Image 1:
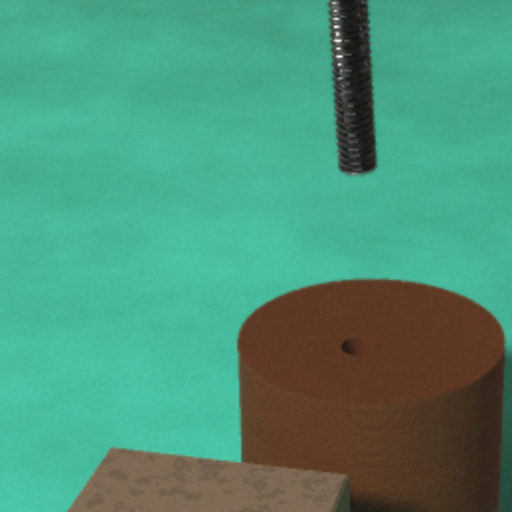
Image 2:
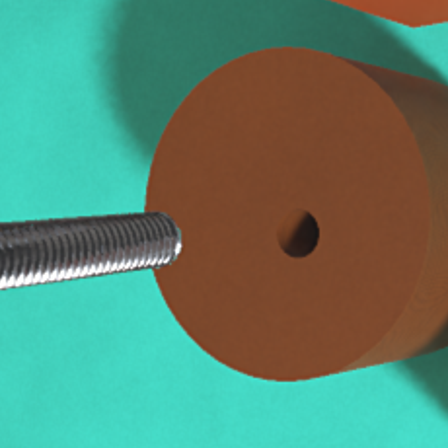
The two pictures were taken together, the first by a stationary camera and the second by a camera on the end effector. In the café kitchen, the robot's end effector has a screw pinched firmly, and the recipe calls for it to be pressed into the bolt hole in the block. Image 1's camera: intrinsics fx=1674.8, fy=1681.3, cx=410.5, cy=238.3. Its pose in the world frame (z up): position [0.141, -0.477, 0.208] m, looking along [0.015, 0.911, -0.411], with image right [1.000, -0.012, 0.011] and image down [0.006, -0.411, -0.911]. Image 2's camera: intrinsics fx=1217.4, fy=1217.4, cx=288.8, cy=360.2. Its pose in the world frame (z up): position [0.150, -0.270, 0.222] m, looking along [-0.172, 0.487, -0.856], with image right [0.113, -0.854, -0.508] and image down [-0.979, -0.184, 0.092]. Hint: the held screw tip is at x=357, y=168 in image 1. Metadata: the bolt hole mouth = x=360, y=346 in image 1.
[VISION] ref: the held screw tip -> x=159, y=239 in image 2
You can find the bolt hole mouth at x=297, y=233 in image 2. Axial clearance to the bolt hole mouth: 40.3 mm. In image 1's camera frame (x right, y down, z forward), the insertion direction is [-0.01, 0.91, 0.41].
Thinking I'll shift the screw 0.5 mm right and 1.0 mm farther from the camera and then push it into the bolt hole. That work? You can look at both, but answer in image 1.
Not yet. Swing the screw's rear end 3 deg right, pivoting on its leading end. Then make that move, and push it straight in.
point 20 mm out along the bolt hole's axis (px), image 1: x=360, y=259
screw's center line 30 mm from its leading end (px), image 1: x=349, y=23
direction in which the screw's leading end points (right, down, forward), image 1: [0.04, 0.90, 0.44]
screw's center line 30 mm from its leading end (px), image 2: x=13, y=254
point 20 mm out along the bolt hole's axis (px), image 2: x=233, y=233
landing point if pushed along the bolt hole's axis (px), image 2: x=302, y=237
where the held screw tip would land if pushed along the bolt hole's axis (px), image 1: x=358, y=348

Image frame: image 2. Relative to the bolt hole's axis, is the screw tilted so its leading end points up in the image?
yes

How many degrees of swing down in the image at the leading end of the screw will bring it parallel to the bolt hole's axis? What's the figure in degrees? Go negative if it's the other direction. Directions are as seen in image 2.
3
